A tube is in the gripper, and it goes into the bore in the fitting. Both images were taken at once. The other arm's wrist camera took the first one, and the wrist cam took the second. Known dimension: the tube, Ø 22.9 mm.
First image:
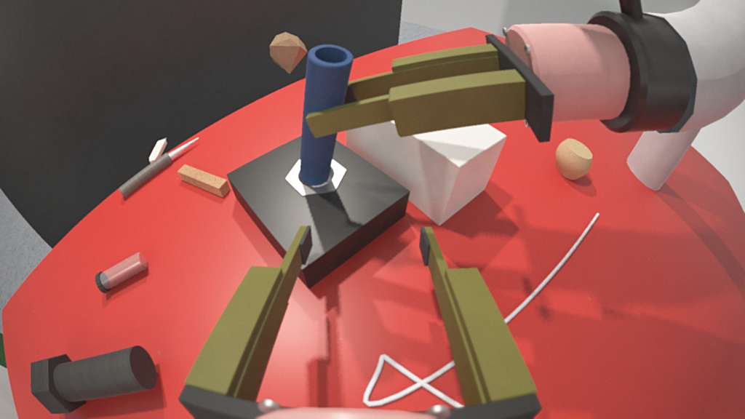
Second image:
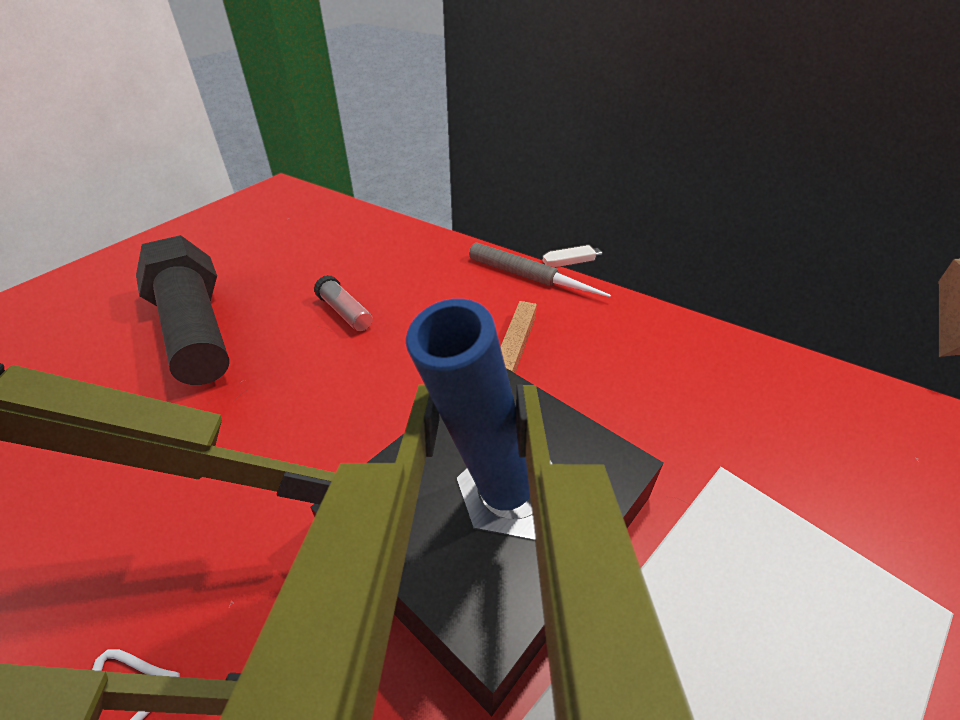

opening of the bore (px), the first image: [315, 173]
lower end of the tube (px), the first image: [314, 173]
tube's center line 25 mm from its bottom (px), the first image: [317, 151]
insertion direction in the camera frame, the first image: [-0.05, 0.65, 0.75]
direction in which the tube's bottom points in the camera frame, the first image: [-0.23, 0.48, 0.85]
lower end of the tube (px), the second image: [506, 483]
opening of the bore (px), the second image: [512, 487]
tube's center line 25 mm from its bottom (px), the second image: [496, 457]
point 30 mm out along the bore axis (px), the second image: [515, 442]
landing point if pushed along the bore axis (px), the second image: [506, 487]
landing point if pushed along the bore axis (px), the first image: [315, 176]
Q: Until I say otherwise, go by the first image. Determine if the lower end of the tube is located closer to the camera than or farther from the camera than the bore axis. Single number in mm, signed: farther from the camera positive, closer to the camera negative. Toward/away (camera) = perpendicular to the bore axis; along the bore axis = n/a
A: -2.5
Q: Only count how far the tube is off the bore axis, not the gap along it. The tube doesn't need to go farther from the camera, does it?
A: Yes, it does.
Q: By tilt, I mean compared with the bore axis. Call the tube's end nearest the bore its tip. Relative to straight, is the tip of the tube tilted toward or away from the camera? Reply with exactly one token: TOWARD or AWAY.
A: AWAY
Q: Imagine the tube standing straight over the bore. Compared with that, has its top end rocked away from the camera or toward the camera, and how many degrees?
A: Toward the camera, 14 degrees.
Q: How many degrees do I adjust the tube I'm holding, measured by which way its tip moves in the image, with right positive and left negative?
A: 8°
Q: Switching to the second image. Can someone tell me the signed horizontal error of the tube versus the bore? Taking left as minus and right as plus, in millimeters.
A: -2.6 mm
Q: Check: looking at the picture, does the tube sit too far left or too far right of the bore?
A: Too far left
